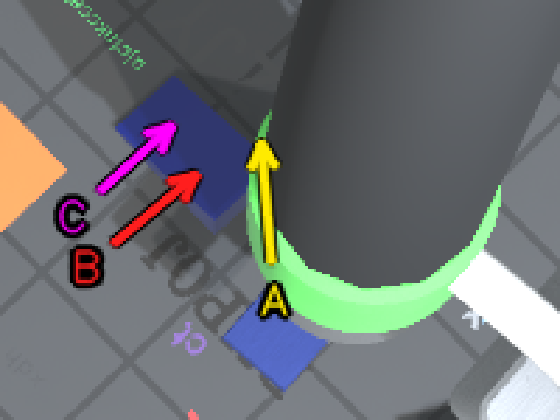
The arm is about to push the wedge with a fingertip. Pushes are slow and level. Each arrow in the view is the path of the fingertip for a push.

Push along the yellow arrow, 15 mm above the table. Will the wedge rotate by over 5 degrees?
Yes

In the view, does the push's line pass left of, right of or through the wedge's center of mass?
Right of it

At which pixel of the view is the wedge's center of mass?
[207, 164]

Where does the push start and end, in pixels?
From [271, 260] to [261, 143]
